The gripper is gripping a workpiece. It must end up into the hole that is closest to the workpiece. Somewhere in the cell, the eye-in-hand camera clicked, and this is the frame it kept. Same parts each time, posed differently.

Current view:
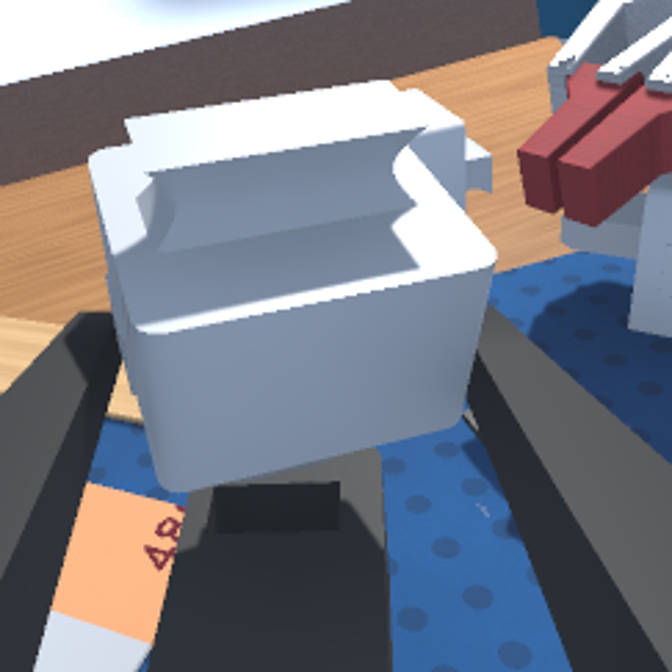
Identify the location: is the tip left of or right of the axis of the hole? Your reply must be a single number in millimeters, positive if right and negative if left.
2.4
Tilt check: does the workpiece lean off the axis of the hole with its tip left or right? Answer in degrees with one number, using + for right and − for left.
-5.7
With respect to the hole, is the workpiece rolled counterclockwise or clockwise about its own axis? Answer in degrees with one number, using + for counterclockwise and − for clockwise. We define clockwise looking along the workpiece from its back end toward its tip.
21.2
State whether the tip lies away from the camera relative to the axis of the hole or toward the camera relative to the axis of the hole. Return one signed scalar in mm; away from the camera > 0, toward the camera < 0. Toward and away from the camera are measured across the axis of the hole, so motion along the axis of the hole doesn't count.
5.9
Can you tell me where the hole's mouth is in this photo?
[273, 507]
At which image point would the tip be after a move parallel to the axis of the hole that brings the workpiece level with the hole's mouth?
[281, 485]
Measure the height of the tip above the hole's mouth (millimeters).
8.1 mm

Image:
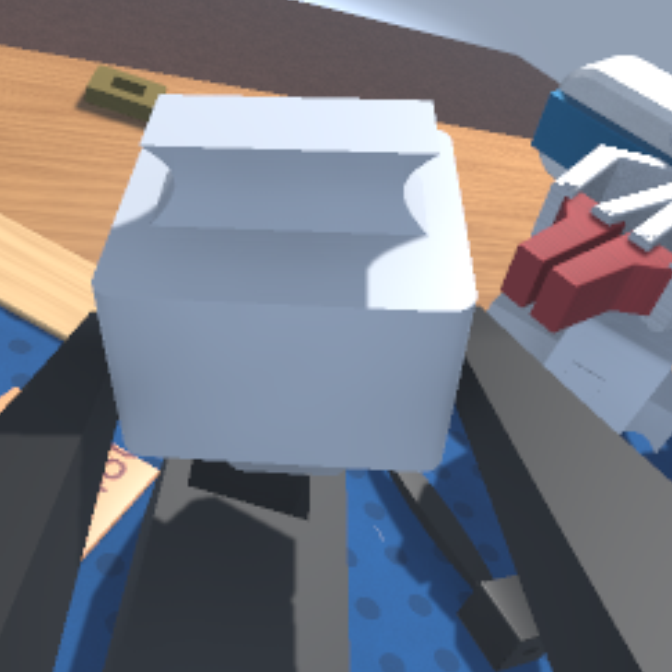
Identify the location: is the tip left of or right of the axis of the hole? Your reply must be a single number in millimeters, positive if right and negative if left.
4.7
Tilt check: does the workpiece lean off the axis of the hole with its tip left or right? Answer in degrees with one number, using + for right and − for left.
15.8
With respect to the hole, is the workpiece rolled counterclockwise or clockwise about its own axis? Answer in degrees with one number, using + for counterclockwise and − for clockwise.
0.6
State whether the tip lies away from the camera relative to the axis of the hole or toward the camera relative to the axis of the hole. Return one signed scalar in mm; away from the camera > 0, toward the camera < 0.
-2.5
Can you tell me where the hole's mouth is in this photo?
[251, 480]
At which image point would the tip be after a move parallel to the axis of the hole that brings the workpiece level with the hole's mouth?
[268, 497]
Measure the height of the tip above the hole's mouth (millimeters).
12.7 mm
